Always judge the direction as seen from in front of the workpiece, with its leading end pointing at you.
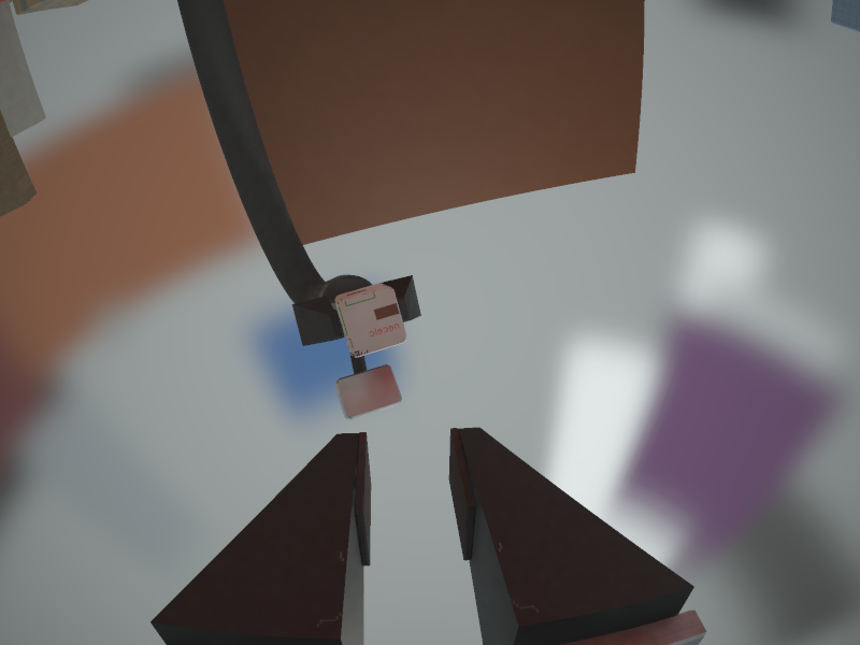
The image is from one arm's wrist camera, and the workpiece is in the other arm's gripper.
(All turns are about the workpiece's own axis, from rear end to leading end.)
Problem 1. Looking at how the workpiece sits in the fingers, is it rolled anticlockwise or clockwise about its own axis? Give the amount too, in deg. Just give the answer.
Anticlockwise, 3 degrees
